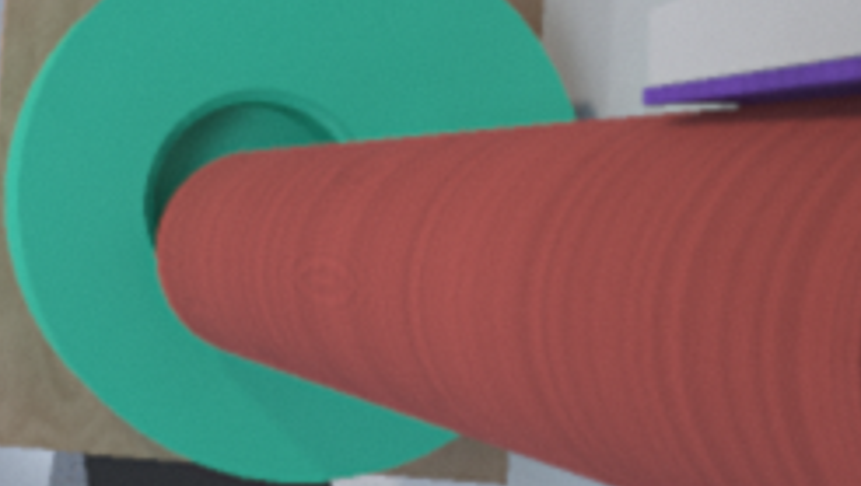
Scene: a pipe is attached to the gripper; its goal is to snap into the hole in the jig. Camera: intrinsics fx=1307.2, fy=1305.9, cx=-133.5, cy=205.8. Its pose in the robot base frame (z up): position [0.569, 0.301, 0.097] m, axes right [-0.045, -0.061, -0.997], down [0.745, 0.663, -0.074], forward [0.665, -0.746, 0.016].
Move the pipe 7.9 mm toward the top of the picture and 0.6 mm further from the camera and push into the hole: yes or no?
No. Swing the pipe's tail end 5 degrees nearer to the camera, pivoting on its leading end. Then make that move, and guide it straight in.

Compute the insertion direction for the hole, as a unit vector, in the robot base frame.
[0.66, -0.75, 0.00]

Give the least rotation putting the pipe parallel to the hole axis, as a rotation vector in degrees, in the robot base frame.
[3, 3, 0]

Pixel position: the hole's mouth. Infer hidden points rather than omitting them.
x=260, y=204

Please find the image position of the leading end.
x=257, y=253

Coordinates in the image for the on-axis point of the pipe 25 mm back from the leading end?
x=322, y=261

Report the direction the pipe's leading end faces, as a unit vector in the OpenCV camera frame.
[-0.06, -0.01, 1.00]

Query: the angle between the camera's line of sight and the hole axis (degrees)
16

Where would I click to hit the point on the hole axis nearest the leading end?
x=264, y=204

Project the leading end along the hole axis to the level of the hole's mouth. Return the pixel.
x=253, y=253
